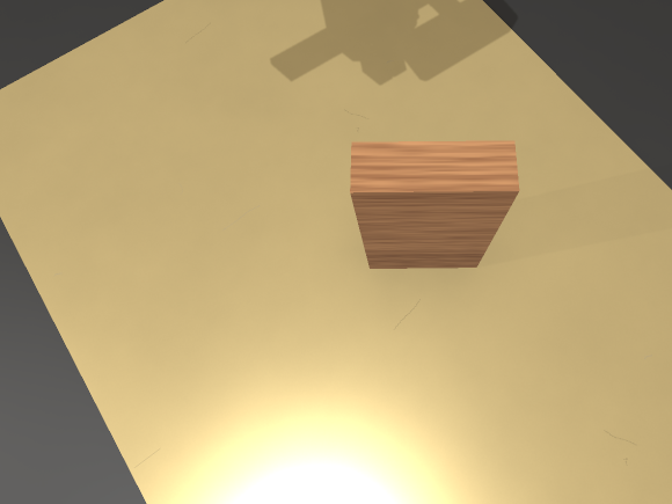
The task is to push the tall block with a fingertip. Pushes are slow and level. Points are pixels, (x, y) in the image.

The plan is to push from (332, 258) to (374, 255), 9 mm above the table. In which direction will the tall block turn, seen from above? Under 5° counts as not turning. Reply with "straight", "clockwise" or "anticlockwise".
straight
